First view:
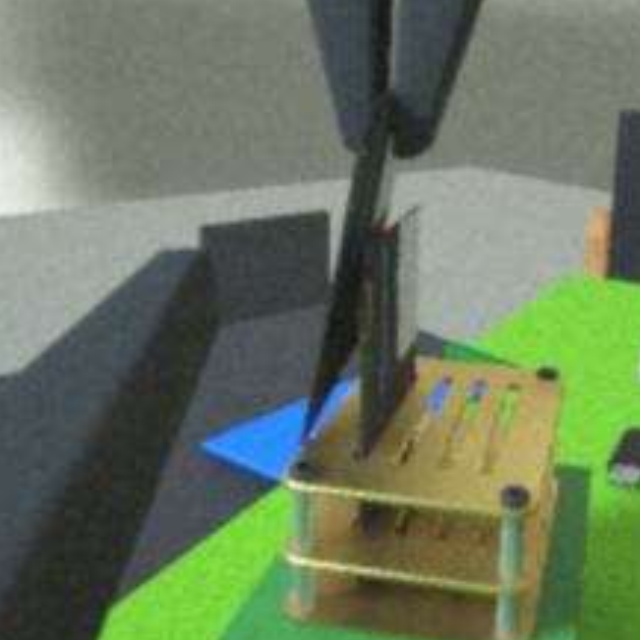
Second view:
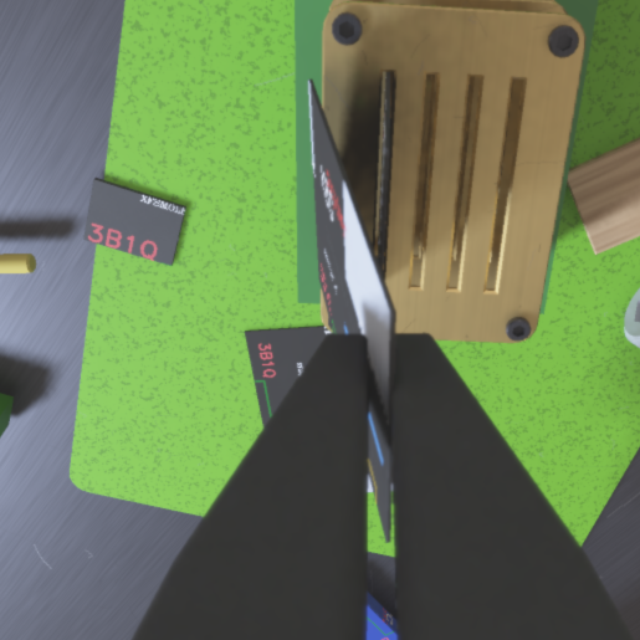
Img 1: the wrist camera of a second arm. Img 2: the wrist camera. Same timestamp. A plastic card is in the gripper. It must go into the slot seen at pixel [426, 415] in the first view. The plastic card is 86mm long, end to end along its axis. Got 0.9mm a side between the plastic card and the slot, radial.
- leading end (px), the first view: (332, 389)
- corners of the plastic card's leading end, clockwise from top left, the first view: (355, 345), (358, 346), (304, 443), (300, 442)
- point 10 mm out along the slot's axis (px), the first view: (427, 380)
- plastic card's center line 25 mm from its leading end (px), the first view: (349, 310)
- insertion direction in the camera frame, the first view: [-0.05, 0.97, 0.24]
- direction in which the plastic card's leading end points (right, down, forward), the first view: [-0.24, 0.89, 0.39]
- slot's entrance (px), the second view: (423, 189)
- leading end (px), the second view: (315, 187)
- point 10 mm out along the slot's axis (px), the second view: (424, 204)
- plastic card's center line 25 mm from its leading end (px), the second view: (331, 242)
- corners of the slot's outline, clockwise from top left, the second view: (426, 74), (437, 75), (420, 288), (410, 288)
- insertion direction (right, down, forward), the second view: [-0.01, -0.52, 0.85]
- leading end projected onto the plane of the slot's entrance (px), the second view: (317, 181)
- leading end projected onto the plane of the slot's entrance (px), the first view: (332, 404)

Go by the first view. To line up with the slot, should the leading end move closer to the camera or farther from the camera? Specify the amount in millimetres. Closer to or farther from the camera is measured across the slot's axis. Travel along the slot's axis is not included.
7.7 mm closer

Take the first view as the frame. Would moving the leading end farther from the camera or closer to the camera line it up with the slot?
closer

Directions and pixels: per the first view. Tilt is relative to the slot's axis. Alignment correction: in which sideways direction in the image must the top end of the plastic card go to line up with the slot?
Left

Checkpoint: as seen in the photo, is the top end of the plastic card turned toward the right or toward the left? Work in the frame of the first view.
right

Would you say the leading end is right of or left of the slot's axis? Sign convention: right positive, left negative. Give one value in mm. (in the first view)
-25.3

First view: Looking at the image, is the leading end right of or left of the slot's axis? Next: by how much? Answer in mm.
25.3 mm left

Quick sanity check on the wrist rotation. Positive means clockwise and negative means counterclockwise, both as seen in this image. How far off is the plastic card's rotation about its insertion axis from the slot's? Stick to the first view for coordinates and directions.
-3°

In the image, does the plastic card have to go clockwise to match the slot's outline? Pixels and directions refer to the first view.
Yes.

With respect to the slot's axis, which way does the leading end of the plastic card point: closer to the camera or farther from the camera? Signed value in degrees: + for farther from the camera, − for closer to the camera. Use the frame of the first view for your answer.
11
